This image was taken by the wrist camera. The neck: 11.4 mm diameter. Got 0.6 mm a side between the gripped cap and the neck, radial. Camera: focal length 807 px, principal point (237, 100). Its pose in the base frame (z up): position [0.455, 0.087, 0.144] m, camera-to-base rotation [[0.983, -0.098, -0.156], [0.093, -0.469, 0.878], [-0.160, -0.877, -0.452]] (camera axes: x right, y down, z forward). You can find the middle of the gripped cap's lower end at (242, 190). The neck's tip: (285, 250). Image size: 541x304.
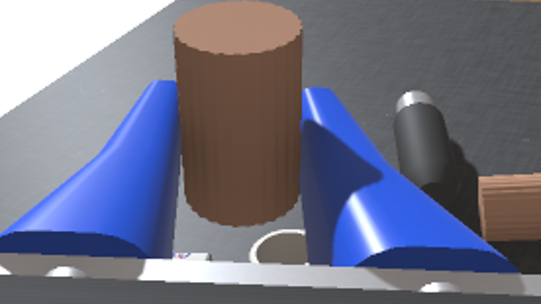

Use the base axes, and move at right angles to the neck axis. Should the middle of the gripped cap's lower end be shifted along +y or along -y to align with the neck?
-y
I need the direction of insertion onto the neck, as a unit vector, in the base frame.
[0.00, 0.00, -1.00]
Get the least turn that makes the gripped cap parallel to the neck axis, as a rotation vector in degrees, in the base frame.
[-2, -8, 0]
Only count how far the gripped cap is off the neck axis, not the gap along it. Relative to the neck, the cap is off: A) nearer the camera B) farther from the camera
B
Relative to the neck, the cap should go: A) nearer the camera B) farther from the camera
A
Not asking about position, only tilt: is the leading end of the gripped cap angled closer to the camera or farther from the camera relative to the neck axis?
farther
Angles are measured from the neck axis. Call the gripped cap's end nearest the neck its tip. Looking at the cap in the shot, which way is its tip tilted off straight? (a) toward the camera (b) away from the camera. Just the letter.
b
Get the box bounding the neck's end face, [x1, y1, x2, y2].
[249, 228, 322, 274]
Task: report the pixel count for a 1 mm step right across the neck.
6.4
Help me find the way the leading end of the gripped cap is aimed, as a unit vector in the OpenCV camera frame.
[0.03, 0.87, 0.50]
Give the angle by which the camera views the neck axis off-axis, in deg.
52
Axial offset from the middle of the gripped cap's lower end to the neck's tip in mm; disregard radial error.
11.1 mm
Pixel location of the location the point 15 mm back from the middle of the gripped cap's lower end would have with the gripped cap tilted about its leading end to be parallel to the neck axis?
(225, 103)
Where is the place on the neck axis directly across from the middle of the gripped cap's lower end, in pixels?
(275, 191)
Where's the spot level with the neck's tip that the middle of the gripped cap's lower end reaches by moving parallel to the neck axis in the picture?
(253, 248)
